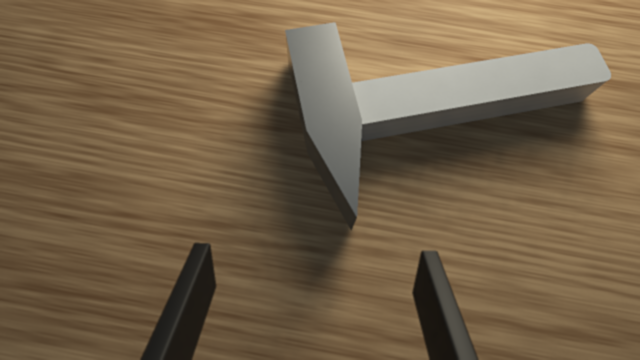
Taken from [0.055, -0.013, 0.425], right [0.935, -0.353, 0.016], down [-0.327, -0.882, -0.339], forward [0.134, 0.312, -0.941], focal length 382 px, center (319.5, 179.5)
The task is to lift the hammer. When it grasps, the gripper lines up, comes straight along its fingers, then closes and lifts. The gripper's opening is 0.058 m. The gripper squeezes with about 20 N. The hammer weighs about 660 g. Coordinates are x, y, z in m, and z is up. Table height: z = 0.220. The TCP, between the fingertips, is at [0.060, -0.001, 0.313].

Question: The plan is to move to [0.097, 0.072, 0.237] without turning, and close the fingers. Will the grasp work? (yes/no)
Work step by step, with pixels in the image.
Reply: Open fingertips: [278, 132] and [384, 135]
Their height above the table: 0.017 m
Way in: clear.
The fingers overlap it by 0.028 m from their tips.
Width at the pads: 0.030 m
Once gripped, the pads press on it about 5° from head-on.
Weight: about 660 g
Center of mass: [338, 107]
The pads can hold that.
Answer: yes
